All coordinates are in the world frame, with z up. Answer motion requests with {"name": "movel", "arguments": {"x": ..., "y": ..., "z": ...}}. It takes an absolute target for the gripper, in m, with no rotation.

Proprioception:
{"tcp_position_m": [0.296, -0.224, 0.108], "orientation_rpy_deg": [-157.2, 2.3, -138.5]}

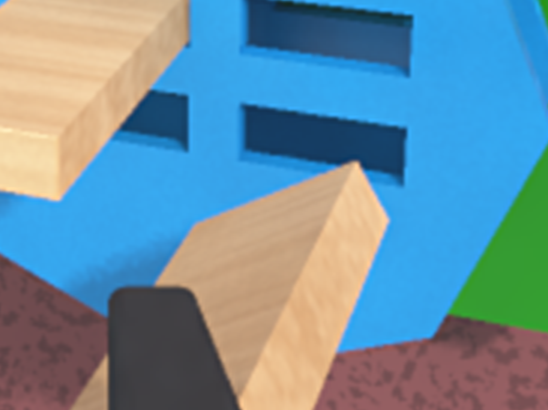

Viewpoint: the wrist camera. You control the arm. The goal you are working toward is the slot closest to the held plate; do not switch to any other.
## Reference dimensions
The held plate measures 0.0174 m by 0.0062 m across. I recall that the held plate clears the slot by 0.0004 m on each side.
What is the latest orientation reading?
[-157.2, 2.3, -138.5]
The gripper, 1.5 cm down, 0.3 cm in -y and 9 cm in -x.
{"name": "movel", "arguments": {"x": 0.206, "y": -0.227, "z": 0.093}}
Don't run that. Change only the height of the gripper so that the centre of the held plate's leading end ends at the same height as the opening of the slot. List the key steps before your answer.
Now at [0.296, -0.224, 0.108]
Move by [0.000, 0.000, -0.025]
x: 0.296 + 0.000 = 0.296
y: -0.224 + 0.000 = -0.224
z: 0.108 - 0.025 = 0.083
=> {"name": "movel", "arguments": {"x": 0.296, "y": -0.224, "z": 0.083}}
